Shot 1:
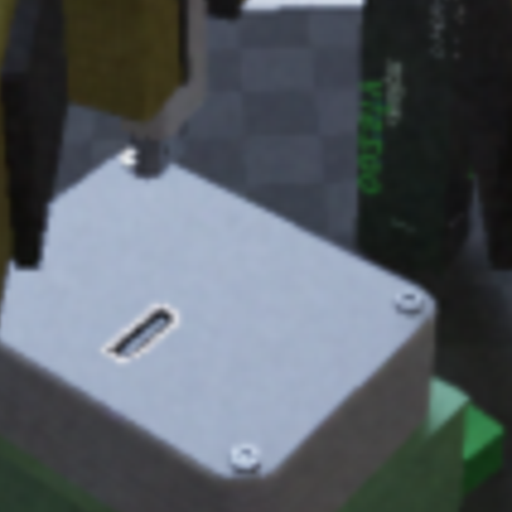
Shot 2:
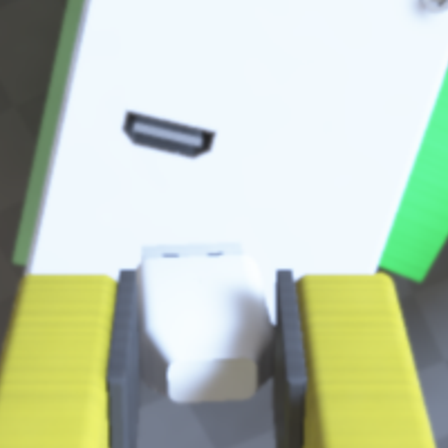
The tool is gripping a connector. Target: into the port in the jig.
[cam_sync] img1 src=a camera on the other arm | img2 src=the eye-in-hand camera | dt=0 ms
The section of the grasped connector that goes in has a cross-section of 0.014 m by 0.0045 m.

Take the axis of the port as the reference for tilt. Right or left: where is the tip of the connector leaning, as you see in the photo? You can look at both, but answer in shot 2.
left
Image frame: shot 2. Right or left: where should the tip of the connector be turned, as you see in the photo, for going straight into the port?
right
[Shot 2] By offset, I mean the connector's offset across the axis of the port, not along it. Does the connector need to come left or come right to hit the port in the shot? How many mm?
Left, 4.3 mm
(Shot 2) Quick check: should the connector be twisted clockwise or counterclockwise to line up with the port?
clockwise
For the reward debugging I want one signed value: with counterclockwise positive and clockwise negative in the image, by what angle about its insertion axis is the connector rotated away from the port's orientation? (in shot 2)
14°
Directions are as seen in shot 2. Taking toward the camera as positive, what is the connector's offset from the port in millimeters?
-3.2 mm
